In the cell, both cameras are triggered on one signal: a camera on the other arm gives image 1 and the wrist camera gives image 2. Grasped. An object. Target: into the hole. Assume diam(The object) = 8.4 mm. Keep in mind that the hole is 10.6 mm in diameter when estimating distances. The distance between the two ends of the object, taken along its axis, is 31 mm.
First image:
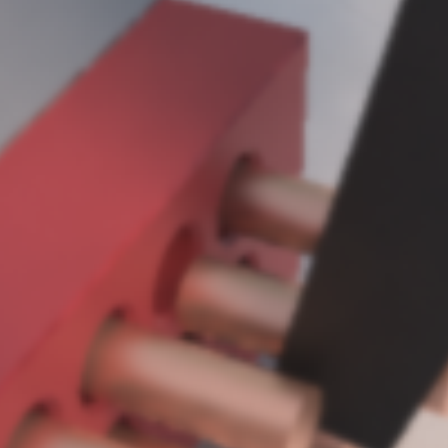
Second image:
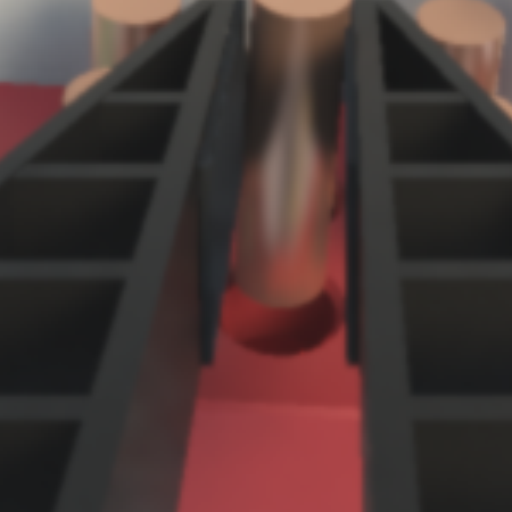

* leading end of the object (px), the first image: (193, 291)
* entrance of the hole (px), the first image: (178, 273)
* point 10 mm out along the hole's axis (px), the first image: (261, 300)
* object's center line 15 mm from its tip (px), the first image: (319, 332)
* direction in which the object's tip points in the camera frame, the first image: [-0.88, -0.27, 0.40]
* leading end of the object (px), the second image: (279, 273)
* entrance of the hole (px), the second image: (279, 305)
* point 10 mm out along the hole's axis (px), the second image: (286, 218)
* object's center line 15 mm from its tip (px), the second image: (290, 140)
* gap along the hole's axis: 1.8 mm
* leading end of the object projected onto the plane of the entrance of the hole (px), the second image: (278, 288)
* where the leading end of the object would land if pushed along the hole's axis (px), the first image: (179, 286)
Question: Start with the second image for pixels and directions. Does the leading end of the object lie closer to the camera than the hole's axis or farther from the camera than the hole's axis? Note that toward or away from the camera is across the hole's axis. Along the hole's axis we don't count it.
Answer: farther
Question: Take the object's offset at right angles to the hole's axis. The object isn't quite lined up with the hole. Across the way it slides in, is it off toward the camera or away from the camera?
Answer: away
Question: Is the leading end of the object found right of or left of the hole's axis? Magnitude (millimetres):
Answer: 0.2 mm left
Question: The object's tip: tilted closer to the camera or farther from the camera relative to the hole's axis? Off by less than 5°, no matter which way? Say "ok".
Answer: ok
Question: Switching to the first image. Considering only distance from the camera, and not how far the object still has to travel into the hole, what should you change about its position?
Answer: Move it closer to the camera
